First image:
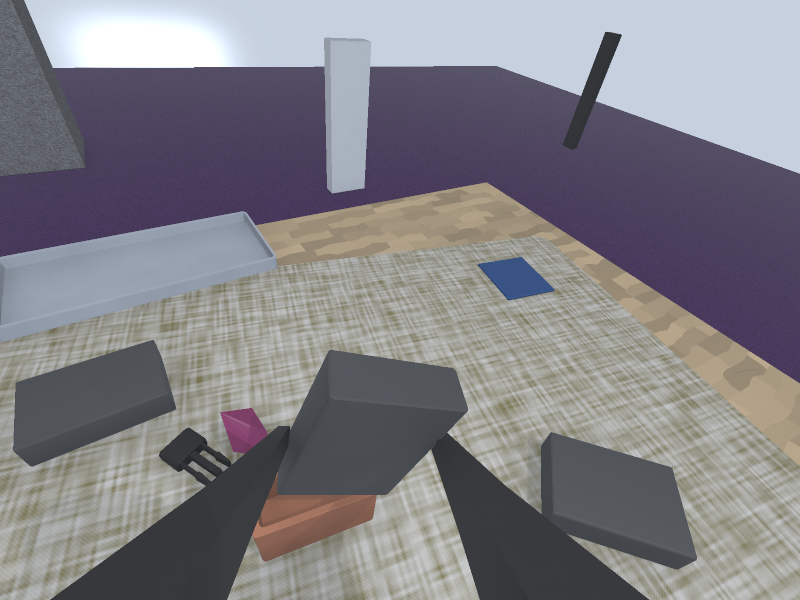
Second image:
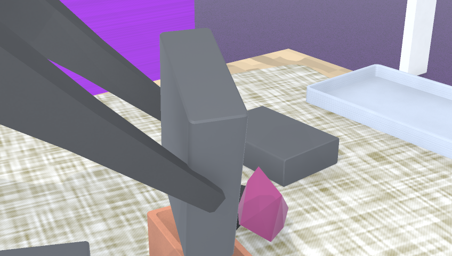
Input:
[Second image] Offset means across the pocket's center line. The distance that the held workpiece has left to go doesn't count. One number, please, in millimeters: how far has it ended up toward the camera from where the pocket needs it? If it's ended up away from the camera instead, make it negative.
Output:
+12.4 mm
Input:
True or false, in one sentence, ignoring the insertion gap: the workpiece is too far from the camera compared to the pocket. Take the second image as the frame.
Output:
False, it is not too far from the camera.
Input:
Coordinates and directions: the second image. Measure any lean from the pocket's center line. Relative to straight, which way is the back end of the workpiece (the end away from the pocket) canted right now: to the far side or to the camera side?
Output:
Camera side
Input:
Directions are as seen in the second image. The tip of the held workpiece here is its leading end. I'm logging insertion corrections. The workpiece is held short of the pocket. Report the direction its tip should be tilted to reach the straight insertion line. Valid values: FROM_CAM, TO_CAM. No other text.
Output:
TO_CAM
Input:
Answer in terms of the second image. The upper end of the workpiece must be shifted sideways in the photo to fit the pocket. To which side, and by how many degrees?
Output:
Left, 2°
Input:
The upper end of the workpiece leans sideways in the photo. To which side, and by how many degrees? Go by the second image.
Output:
Right, 2°
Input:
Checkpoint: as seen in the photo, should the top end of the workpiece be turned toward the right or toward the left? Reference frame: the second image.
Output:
left
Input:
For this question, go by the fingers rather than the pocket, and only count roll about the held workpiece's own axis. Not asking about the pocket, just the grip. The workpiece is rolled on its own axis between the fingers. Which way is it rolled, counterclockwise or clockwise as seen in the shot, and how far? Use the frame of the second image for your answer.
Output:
Counterclockwise, 7°
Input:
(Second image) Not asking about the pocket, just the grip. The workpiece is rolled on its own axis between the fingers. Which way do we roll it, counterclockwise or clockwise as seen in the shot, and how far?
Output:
Clockwise, 7°
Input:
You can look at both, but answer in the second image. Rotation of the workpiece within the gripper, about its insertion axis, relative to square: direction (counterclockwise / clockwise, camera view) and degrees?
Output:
counterclockwise, 7°
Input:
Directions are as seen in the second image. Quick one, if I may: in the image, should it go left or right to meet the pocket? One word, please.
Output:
right
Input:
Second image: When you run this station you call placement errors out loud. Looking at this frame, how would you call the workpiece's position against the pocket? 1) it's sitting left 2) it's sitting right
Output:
1
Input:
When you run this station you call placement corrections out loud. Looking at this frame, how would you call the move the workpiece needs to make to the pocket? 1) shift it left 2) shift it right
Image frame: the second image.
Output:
2
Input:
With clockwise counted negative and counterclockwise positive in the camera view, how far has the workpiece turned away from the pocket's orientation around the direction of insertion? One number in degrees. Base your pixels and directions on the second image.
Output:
-12°
